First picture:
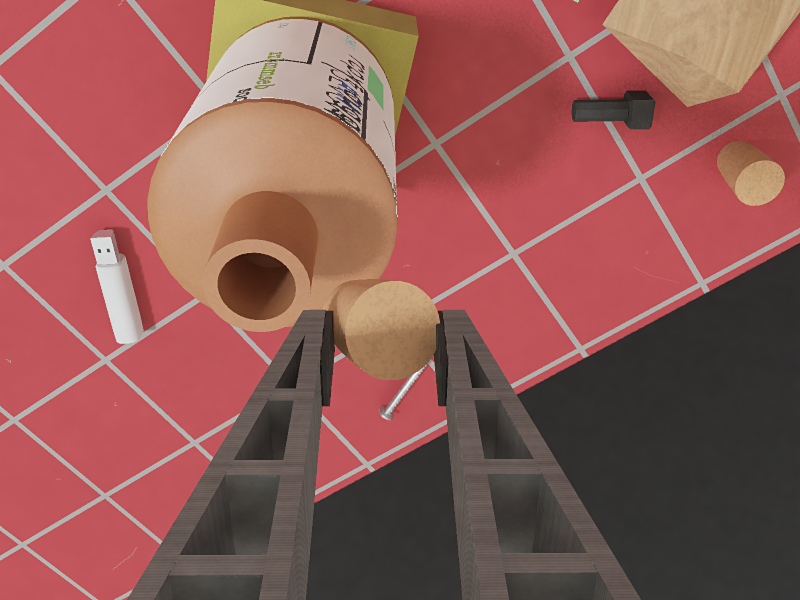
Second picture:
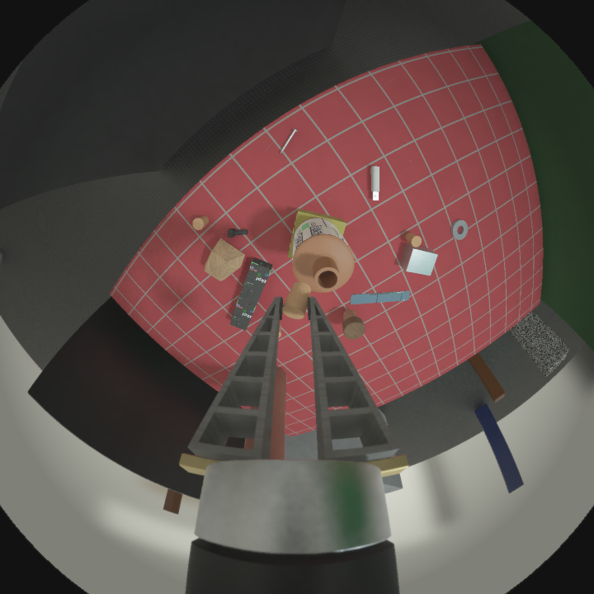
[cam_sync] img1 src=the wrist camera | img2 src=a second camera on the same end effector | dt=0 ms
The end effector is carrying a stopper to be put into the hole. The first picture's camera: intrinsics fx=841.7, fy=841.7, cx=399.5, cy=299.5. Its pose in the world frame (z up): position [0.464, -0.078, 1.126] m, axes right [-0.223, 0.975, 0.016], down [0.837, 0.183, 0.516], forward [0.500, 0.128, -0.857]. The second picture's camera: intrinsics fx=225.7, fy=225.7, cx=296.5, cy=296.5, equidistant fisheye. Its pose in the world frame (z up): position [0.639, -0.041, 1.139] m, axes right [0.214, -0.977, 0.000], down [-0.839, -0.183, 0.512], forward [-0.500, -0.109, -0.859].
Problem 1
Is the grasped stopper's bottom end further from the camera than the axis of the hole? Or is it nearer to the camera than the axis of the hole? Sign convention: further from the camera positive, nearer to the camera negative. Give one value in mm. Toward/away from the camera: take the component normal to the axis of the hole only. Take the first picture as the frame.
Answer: -4.8
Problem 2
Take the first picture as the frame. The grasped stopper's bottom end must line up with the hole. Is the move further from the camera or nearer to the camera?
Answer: further
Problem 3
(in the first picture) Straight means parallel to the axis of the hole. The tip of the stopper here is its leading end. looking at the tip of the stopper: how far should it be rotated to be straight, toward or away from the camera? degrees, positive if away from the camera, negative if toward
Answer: -27.9°
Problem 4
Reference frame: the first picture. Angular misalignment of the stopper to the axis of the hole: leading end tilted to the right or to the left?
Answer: left
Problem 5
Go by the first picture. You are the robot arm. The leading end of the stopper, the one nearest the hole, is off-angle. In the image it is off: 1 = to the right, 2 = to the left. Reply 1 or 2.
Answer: 2
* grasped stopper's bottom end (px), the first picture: (356, 315)
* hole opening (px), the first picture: (256, 287)
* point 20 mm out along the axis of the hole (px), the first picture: (243, 338)
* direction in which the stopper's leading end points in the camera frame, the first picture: [-0.32, -0.09, 0.94]
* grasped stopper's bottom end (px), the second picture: (302, 287)
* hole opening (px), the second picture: (327, 279)
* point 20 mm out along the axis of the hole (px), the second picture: (330, 291)
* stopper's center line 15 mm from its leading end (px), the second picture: (296, 302)
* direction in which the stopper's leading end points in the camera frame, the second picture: [0.30, -0.79, 0.53]
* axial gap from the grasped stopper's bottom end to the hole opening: 13.1 mm
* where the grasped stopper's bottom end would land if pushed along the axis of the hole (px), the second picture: (301, 280)
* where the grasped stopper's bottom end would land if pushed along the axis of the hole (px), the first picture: (358, 283)
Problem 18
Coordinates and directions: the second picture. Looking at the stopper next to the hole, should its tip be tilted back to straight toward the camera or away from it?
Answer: Its tip should be tilted back away from the camera.
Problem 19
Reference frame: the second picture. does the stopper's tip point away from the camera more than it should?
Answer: no
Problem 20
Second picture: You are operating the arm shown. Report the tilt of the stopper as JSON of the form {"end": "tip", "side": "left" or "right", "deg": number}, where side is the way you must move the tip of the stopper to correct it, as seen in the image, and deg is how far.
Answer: {"end": "tip", "side": "left", "deg": 21.6}
